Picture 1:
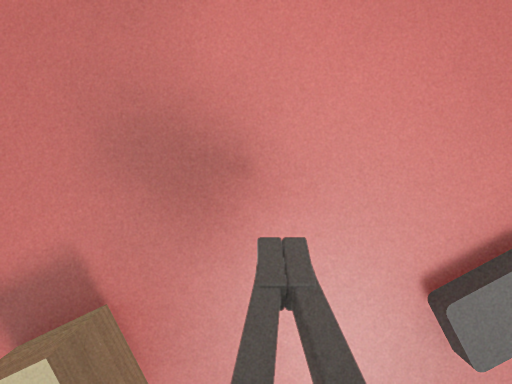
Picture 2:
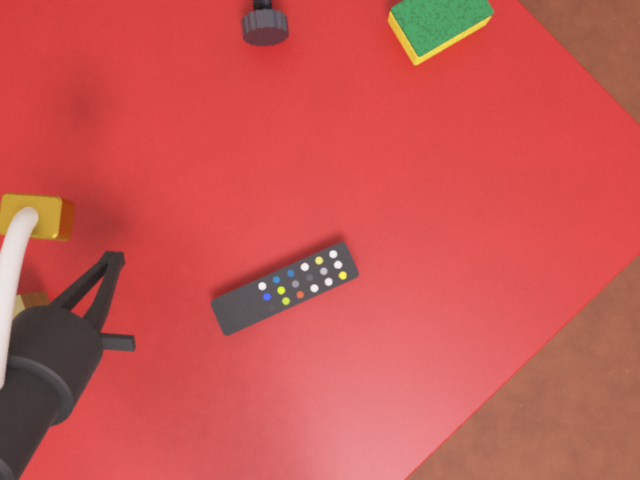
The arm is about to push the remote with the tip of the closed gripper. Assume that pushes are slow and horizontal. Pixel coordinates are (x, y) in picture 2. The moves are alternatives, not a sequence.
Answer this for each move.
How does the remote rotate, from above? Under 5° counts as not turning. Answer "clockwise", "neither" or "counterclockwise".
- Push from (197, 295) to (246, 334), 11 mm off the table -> counterclockwise
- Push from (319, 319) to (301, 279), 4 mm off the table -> counterclockwise
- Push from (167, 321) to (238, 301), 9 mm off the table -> neither
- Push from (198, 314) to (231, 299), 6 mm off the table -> neither
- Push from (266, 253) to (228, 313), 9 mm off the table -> counterclockwise
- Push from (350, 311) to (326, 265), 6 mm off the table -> counterclockwise
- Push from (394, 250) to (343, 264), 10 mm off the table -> neither
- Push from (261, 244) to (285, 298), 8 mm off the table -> counterclockwise
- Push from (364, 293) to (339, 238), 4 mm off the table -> counterclockwise
